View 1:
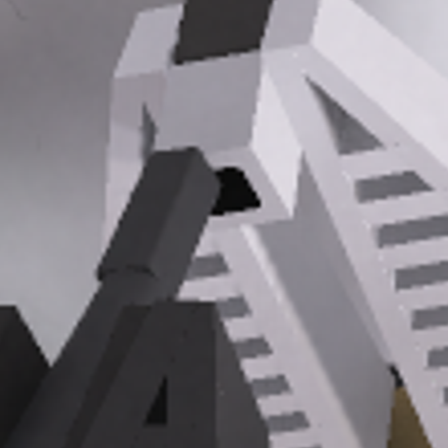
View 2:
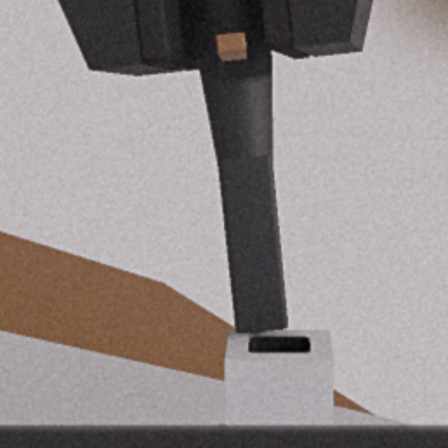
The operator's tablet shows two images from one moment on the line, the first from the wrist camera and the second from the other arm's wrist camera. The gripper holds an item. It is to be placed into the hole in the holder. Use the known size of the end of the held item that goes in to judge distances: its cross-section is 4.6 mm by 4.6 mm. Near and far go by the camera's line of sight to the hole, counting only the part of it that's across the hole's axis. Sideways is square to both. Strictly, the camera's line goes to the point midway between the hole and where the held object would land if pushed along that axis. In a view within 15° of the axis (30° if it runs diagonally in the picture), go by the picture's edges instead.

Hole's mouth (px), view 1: (223, 191)
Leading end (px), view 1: (186, 169)
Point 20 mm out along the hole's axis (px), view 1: (192, 370)
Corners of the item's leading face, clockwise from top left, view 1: (147, 151), (199, 144), (223, 187), (173, 193)
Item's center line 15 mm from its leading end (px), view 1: (134, 292)
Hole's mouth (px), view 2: (279, 344)
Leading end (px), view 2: (262, 327)
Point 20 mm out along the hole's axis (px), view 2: (279, 102)
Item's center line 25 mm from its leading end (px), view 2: (232, 30)
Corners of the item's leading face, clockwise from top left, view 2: (236, 325), (287, 319), (289, 329), (235, 334)
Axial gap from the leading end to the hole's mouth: 0.5 mm
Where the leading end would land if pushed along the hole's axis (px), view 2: (262, 332)
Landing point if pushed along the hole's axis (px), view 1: (187, 165)
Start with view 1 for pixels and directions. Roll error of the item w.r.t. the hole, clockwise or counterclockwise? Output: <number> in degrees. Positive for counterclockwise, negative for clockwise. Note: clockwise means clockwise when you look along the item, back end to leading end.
1
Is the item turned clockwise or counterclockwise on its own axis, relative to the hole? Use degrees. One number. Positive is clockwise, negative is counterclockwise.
-1
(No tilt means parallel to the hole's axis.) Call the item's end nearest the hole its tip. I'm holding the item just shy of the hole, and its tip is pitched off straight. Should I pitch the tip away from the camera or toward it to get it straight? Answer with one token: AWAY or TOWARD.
TOWARD
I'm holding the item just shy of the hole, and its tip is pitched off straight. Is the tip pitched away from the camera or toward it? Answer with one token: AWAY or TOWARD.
AWAY
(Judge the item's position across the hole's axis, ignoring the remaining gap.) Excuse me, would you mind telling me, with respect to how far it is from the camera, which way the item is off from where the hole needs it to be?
Too near the camera
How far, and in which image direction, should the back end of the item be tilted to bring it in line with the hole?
8° to the right
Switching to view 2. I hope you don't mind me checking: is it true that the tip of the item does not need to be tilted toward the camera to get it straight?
Yes
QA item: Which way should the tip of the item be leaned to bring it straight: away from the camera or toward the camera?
The tip should be leaned 5° away from the camera.
